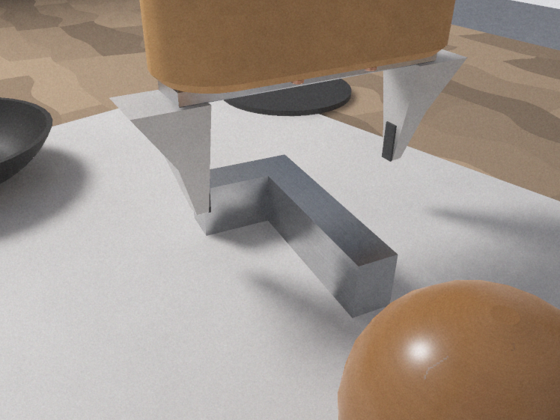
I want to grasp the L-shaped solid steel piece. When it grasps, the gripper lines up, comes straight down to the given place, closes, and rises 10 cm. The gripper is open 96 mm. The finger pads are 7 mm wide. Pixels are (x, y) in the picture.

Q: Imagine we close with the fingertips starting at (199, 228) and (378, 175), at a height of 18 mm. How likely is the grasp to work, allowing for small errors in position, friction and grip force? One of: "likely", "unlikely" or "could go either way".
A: likely
